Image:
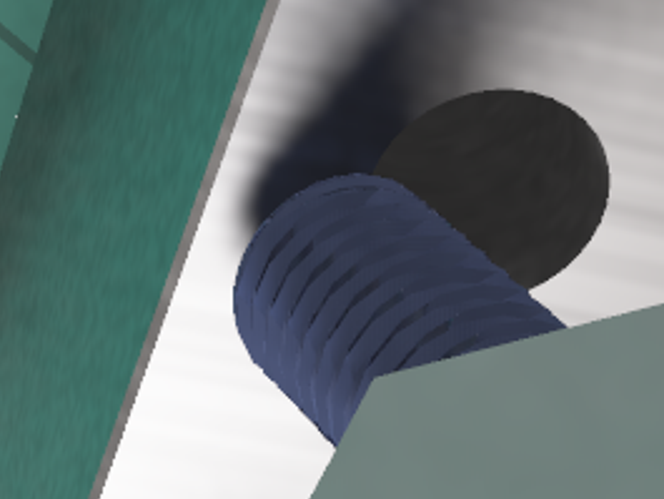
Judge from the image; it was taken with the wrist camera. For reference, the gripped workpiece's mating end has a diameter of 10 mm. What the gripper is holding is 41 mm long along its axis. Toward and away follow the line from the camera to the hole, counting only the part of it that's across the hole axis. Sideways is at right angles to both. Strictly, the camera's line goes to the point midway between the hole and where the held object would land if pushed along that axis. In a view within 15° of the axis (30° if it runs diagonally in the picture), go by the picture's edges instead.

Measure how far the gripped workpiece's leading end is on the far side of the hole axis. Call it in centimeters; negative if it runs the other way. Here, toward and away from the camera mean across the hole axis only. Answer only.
+0.02
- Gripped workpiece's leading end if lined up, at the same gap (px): (494, 216)
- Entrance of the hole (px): (487, 199)
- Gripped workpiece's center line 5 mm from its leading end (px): (386, 328)
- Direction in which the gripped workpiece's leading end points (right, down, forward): [-0.32, -0.49, 0.81]
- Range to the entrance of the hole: 12.3 cm
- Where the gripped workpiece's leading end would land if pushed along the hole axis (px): (329, 259)
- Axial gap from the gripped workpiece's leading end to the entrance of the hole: 0.14 cm
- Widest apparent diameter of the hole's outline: 251 px
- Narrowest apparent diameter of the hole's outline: 205 px
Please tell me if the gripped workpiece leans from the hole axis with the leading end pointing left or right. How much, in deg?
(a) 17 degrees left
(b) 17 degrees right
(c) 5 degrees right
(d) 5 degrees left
a
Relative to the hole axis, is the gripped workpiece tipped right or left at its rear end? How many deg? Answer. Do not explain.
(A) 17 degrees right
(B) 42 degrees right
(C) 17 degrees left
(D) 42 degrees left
A
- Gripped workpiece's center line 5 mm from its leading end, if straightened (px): (353, 342)
